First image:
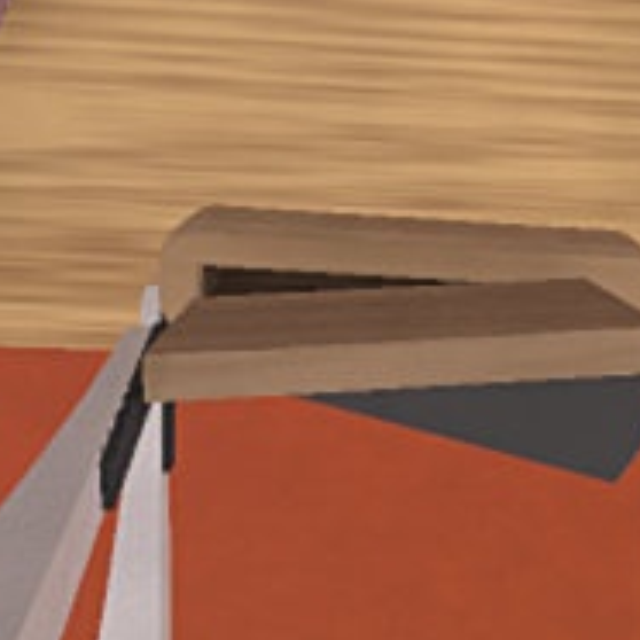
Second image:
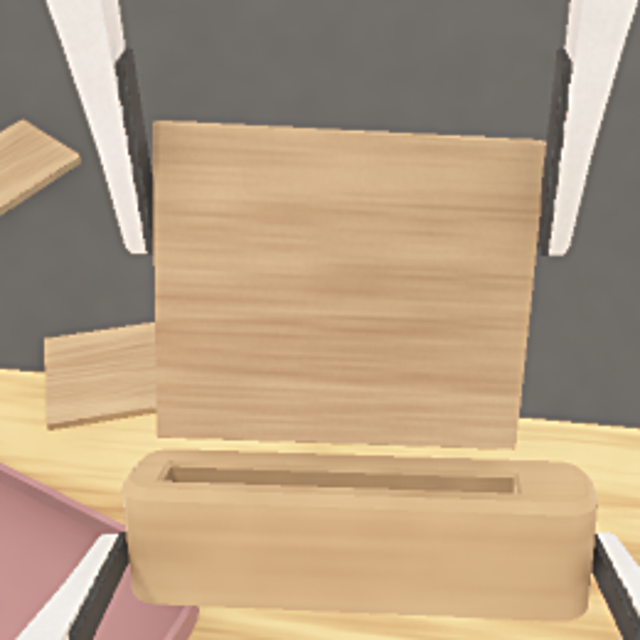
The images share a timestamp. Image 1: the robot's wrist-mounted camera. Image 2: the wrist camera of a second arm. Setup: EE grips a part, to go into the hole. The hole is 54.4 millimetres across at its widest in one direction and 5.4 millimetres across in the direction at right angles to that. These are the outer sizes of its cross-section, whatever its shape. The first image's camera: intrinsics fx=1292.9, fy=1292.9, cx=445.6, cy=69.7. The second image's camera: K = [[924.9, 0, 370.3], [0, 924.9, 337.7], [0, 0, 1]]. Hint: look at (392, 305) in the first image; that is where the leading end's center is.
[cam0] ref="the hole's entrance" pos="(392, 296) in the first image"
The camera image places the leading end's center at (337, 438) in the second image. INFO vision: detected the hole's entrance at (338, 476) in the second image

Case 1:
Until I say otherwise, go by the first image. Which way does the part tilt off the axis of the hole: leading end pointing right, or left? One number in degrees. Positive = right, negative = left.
-3
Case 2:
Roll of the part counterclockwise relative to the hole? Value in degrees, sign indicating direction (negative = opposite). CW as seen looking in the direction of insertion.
6
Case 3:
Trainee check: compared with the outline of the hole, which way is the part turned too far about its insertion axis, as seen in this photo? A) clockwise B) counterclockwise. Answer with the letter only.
B
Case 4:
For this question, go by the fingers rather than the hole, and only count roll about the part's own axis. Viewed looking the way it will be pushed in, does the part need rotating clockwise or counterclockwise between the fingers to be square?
clockwise
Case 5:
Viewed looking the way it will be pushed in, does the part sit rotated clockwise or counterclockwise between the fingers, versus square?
counterclockwise
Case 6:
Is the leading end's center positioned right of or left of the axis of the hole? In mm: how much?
0.0 mm
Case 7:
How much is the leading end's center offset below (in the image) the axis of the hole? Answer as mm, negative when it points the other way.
0.0
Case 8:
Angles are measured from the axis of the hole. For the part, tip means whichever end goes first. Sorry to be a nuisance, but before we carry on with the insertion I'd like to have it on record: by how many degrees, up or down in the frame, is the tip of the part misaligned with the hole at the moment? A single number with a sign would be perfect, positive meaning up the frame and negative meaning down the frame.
-4°
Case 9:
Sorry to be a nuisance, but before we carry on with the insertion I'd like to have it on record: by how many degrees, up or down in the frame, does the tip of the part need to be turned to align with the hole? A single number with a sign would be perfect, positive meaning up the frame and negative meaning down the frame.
+4°
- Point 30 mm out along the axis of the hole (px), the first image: (389, 343)
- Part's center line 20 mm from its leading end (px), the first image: (398, 326)
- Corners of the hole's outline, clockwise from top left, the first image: (202, 265), (583, 289), (580, 326), (199, 303)
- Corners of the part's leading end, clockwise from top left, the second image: (162, 426), (509, 438), (515, 450), (156, 438)
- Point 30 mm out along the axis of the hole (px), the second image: (335, 291)
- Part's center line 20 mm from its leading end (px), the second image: (343, 311)
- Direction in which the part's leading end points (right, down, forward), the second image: [-0.05, 0.96, 0.28]
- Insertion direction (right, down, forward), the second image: [0.00, 0.94, 0.34]
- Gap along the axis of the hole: 6.6 mm
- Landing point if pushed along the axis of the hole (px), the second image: (338, 476)
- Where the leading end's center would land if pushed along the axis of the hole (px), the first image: (392, 296)
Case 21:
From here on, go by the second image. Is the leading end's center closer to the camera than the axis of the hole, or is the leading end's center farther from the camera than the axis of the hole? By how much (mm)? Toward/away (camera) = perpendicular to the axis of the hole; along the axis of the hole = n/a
0.0 mm
